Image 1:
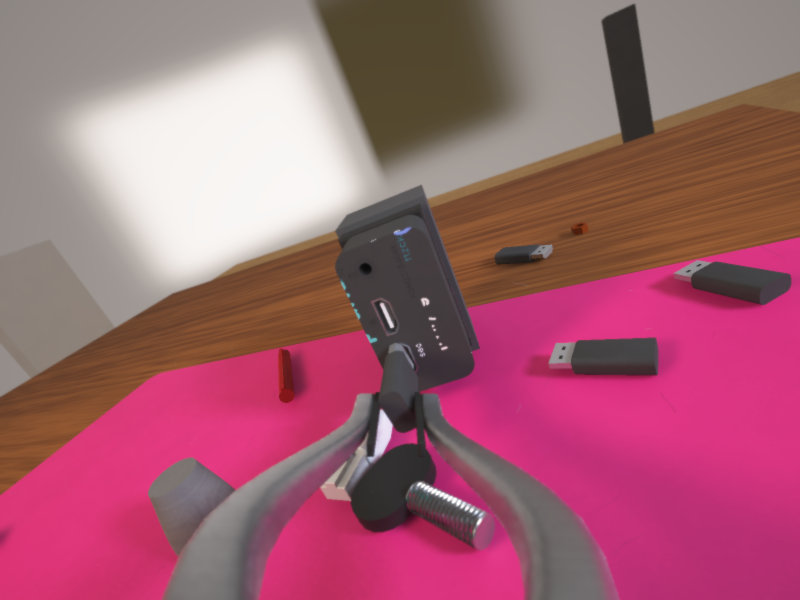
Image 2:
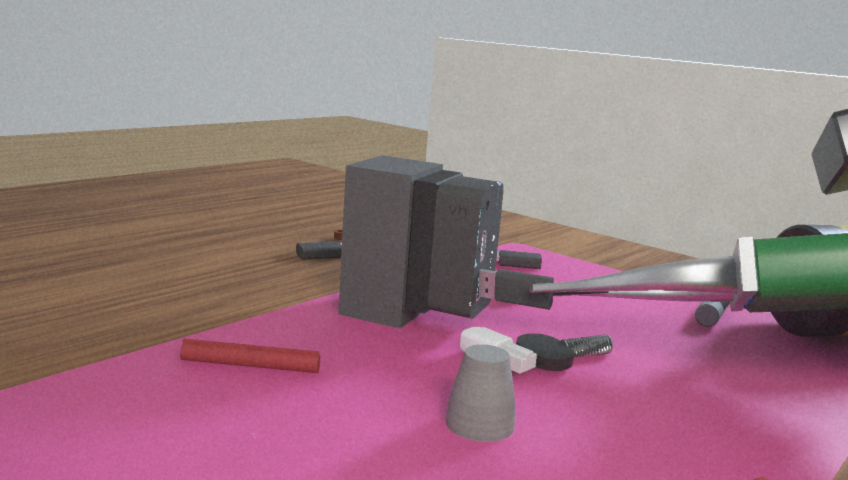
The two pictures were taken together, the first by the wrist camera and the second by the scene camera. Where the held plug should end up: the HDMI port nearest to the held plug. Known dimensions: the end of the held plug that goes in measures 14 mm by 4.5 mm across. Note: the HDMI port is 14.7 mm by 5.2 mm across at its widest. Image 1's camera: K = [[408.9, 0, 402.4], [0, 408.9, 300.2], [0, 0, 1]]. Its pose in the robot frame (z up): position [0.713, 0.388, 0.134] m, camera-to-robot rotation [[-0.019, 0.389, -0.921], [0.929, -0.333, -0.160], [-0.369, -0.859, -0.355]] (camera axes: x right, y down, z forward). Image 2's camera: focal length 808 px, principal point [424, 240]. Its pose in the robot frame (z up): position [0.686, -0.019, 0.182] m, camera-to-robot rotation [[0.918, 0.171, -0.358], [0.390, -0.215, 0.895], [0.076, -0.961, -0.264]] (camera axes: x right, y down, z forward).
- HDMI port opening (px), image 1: [406, 359]
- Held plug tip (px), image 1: [402, 356]
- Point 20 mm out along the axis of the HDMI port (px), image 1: [405, 388]
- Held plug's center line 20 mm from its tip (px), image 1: [400, 383]
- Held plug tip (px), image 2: [480, 281]
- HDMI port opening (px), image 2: [479, 285]
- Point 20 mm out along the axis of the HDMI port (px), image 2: [517, 292]
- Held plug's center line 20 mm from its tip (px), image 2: [518, 288]
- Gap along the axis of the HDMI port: 0 mm
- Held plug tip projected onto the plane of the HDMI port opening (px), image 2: [479, 281]
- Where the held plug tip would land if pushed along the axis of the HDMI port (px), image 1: [402, 356]
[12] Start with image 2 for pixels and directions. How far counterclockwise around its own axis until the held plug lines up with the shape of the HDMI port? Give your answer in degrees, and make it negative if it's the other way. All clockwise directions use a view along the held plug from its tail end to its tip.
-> -7
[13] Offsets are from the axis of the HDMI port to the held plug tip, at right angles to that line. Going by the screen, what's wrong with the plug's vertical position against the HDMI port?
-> It's high
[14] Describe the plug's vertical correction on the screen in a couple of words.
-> Move it down
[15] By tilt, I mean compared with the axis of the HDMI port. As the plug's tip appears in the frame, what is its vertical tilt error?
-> Tip tilted down
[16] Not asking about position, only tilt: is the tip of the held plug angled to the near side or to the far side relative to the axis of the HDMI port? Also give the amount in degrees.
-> Far side, 1 deg
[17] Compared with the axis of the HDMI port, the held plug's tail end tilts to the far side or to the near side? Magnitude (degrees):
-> Near side, 1 deg
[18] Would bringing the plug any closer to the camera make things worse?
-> Yes
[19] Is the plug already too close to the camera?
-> Yes
